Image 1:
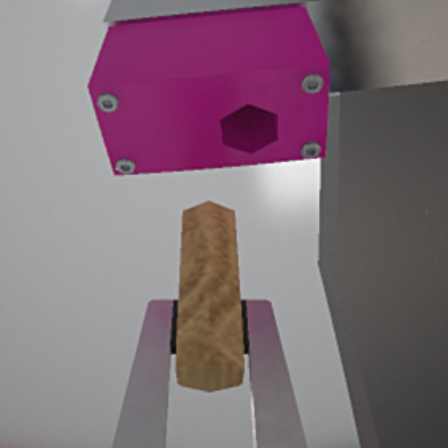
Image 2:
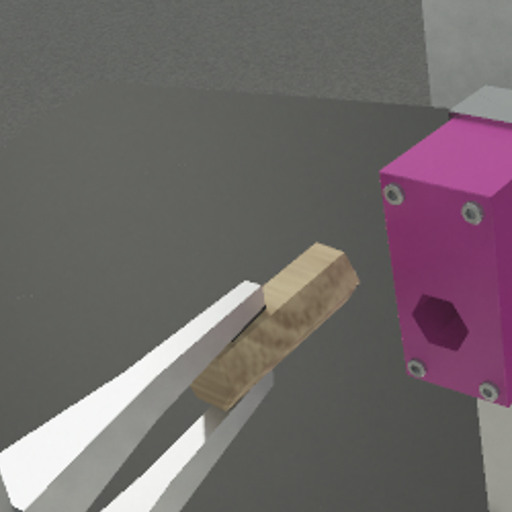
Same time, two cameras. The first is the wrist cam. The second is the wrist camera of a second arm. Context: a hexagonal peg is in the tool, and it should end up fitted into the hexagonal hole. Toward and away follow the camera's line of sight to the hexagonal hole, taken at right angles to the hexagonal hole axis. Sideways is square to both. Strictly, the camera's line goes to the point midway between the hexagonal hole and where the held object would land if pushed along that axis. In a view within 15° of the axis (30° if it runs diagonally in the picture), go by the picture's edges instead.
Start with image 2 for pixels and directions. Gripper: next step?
Turn the hexagonal peg 6.0 degrees counterclockwise, as seen from its rear end. Shift the hexagonal peg 32.3 mm down in the image and 9.7 mm closer to the camera. Then guide it straight in.
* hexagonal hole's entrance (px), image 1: [249, 129]
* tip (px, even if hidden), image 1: [208, 219]
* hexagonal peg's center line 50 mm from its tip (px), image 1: [209, 349]
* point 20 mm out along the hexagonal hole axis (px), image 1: [255, 174]
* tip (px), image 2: [333, 270]
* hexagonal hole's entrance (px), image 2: [440, 323]
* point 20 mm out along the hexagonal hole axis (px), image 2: [401, 359]
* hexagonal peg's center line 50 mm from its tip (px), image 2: [227, 362]
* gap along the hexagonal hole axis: 9.6 mm
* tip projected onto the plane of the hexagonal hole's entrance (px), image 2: [353, 254]
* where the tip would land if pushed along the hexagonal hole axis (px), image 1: [208, 198]
